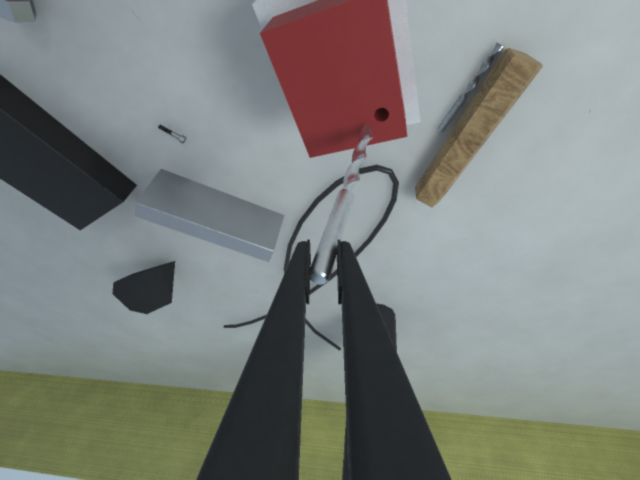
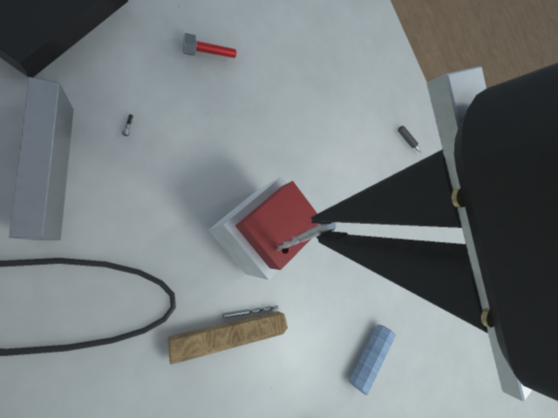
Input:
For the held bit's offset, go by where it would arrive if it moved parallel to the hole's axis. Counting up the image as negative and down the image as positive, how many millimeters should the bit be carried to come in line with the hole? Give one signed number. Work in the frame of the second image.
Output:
+2 mm
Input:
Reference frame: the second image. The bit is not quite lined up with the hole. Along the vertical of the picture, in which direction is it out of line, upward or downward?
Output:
Upward
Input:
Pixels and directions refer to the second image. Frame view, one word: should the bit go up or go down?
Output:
down
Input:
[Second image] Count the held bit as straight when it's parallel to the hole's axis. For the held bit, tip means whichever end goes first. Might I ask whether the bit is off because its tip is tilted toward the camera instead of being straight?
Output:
No
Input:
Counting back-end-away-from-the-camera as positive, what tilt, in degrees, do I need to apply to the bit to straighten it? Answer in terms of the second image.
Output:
3 degrees
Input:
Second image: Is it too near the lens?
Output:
Yes
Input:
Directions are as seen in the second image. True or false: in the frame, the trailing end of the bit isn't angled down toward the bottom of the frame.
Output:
True
